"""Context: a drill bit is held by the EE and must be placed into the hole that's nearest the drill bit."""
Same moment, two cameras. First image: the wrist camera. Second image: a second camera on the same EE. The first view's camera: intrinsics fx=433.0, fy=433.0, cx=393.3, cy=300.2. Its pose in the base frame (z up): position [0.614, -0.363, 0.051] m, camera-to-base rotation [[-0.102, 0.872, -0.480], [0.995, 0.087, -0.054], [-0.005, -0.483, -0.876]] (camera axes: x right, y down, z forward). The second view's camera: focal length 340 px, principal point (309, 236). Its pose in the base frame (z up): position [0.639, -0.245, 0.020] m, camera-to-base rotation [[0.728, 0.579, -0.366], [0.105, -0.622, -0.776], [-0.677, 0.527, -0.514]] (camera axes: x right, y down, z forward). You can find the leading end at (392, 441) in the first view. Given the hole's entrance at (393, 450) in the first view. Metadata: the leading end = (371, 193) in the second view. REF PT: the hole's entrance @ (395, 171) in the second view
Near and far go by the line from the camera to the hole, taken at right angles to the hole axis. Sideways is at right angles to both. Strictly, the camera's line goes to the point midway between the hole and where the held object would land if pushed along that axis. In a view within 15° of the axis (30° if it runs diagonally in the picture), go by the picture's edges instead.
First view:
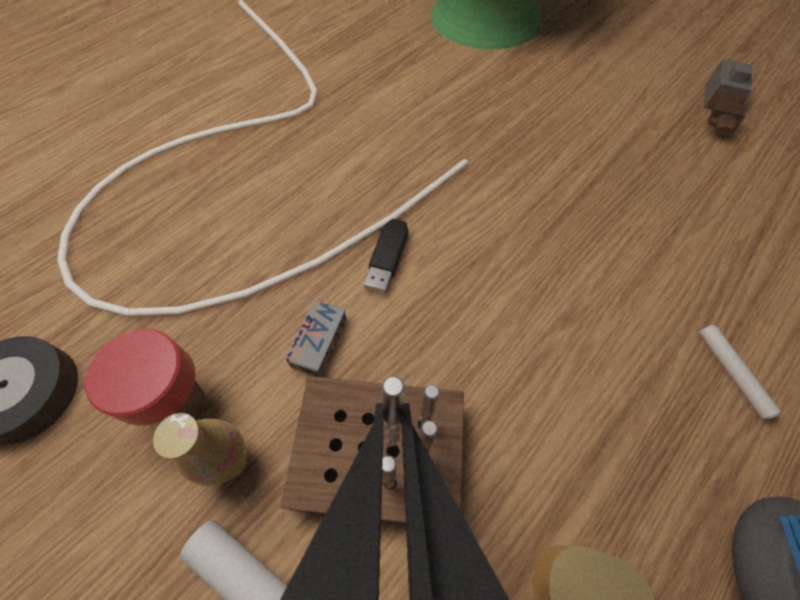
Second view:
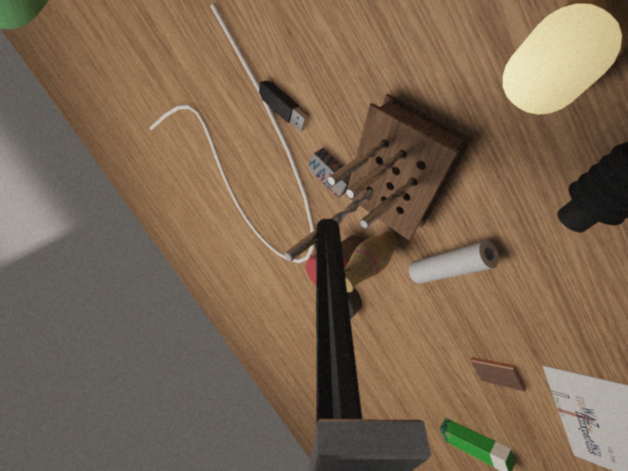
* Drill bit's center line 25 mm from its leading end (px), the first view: (392, 424)
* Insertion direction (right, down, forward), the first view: [0.00, 0.48, 0.88]
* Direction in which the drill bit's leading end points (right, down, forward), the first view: [-0.01, 0.49, 0.87]
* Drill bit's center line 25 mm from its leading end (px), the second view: (341, 216)
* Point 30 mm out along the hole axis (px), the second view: (364, 195)
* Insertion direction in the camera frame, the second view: [0.68, -0.53, 0.51]
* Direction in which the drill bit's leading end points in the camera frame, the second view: [0.68, -0.52, 0.52]
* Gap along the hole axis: 26.1 mm
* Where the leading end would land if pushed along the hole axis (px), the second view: (397, 172)
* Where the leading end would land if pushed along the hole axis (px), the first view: (392, 454)
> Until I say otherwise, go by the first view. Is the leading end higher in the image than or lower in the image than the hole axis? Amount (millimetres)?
Lower, 1.3 mm
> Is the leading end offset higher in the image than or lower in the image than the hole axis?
Lower
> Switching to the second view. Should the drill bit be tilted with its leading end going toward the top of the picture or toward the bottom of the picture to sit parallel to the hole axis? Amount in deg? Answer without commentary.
Up, 1 deg
